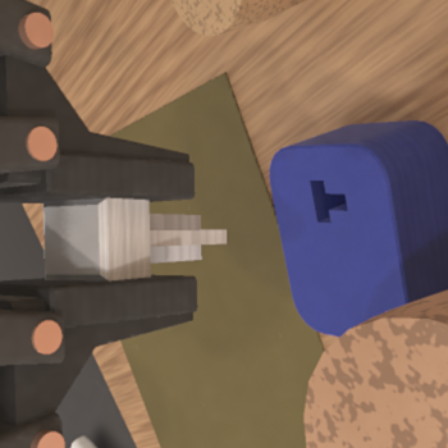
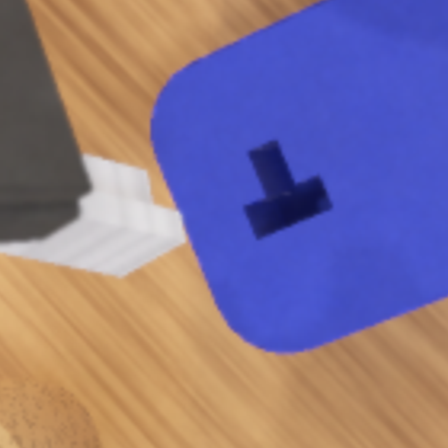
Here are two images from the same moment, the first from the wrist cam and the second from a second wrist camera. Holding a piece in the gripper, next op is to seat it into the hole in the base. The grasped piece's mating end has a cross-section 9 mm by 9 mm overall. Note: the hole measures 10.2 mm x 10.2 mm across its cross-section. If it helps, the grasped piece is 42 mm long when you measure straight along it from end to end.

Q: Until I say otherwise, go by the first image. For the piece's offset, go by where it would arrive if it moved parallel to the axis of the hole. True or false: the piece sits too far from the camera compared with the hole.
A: False

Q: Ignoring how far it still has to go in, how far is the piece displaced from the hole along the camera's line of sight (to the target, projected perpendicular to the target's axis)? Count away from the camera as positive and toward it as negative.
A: -1.3 mm

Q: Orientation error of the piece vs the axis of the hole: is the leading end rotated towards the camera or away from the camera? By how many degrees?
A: away, 27 degrees

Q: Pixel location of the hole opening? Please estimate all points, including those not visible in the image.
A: (329, 201)

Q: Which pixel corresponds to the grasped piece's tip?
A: (206, 237)

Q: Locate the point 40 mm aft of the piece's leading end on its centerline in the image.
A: (80, 240)

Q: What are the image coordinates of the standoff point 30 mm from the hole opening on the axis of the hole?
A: (232, 243)

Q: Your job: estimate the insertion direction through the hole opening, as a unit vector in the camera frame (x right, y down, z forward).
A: [0.74, -0.33, 0.59]

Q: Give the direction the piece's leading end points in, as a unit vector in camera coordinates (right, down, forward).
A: [0.47, -0.03, 0.88]

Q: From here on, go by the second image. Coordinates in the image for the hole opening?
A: (278, 184)

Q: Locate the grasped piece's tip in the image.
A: (144, 217)

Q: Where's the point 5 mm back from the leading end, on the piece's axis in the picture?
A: (107, 208)

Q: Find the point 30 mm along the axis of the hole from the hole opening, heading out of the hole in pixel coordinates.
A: (196, 202)

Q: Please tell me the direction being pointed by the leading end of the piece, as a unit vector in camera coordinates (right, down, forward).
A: [0.72, 0.18, 0.67]

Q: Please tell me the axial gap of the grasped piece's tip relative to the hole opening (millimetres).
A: 36.3 mm

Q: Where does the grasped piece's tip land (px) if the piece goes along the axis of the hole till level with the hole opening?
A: (252, 193)

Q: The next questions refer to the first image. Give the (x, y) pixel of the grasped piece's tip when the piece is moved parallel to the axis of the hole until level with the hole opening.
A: (327, 187)
